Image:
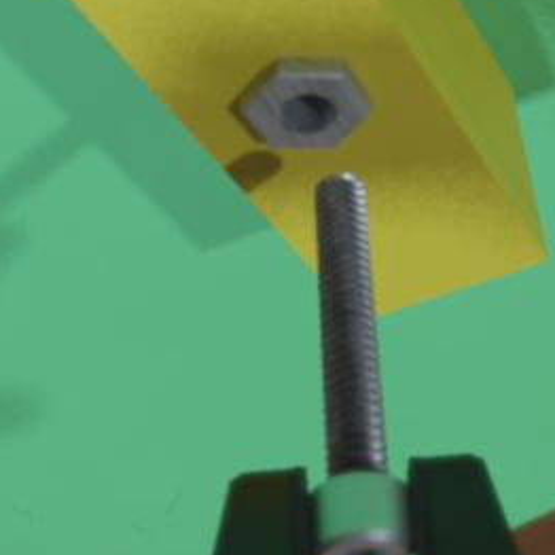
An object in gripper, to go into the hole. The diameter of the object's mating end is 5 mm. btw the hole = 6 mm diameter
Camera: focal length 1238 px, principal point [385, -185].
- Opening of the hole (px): [307, 114]
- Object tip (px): [339, 187]
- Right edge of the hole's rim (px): [337, 112]
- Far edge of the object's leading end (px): [340, 203]
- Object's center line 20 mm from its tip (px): [352, 394]
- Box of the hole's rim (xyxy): [276, 94, 337, 133]
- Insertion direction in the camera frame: [-0.09, -0.61, 0.79]
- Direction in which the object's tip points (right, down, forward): [-0.08, -0.60, 0.79]
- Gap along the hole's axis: 7.0 mm
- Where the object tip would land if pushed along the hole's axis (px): [335, 127]
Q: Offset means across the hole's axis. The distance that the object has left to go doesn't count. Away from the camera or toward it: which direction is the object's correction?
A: Toward the camera.
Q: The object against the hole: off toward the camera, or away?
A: away
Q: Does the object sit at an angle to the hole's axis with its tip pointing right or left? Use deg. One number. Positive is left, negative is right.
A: 0
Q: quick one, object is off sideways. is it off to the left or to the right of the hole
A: to the right
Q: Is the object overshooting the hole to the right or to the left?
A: right
